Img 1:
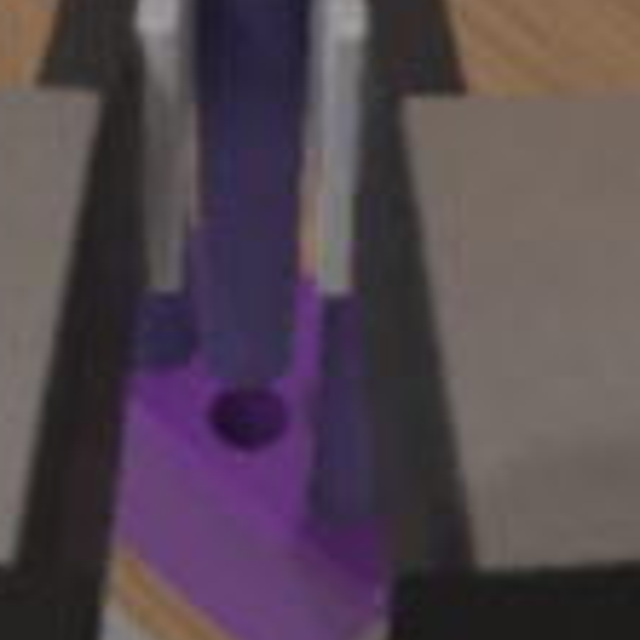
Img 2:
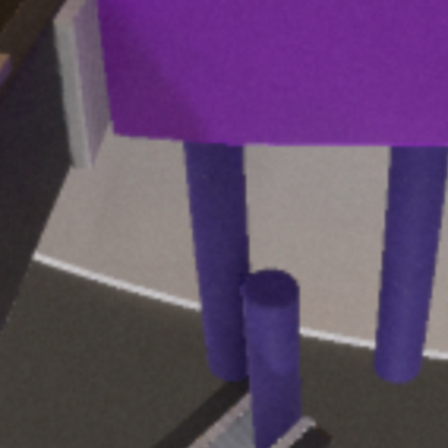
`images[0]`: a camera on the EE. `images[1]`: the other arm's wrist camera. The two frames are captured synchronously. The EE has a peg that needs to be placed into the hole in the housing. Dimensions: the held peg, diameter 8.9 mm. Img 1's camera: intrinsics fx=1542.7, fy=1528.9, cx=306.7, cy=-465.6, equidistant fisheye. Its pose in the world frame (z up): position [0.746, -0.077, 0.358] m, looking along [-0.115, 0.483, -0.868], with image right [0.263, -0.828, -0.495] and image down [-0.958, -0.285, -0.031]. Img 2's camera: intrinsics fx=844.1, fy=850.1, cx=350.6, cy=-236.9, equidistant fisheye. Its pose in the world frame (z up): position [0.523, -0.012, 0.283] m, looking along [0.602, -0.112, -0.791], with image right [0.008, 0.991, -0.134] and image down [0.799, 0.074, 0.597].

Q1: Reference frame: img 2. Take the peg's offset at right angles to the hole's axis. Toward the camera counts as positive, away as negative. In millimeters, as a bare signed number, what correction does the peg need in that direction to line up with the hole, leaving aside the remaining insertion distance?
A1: -7.4
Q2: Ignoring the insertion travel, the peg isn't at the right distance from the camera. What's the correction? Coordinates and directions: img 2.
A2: Move it farther from the camera.
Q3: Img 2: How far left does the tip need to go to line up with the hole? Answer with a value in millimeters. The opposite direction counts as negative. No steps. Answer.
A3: -7.2
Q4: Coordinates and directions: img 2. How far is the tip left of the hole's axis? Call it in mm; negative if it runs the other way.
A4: 7.2
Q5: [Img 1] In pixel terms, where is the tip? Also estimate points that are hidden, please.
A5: (247, 353)
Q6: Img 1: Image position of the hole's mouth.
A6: (249, 416)
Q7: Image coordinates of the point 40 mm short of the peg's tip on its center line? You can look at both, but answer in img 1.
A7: (251, 79)
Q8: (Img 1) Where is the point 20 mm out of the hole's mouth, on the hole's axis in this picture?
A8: (250, 323)
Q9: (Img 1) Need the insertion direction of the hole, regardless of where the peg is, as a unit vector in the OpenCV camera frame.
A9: [-0.03, 0.90, 0.44]
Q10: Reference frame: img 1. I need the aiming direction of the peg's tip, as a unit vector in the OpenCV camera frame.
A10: [-0.03, 0.90, 0.44]
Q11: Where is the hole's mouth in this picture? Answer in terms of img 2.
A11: (317, 112)
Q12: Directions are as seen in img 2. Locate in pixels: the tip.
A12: (270, 286)
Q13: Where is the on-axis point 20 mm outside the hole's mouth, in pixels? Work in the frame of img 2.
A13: (316, 212)
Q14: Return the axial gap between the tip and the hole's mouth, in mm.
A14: 29.7 mm
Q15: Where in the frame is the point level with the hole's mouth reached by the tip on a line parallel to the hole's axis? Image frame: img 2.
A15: (265, 144)
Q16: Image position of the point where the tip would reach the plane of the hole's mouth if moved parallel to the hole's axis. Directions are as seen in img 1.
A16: (246, 491)
